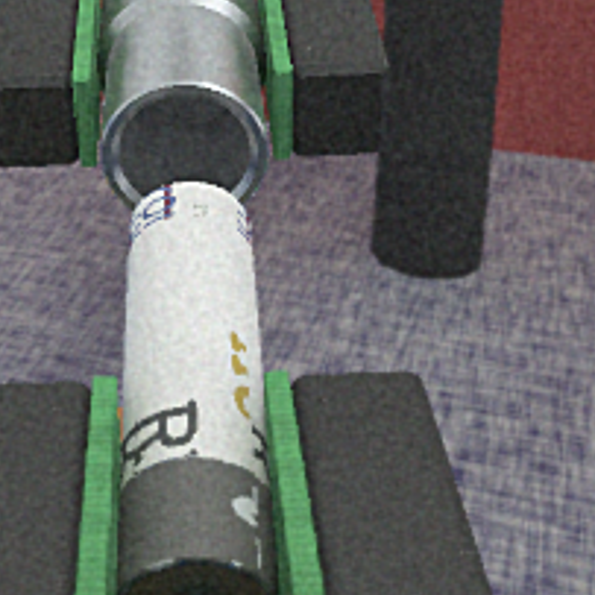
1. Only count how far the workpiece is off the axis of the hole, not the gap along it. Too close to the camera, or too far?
Too far.
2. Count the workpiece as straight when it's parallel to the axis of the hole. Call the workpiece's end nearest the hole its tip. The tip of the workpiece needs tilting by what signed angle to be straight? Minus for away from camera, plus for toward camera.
-7°
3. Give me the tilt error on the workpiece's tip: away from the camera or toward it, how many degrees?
Toward the camera, 7°
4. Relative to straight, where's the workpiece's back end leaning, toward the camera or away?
It's leaning away from the camera.
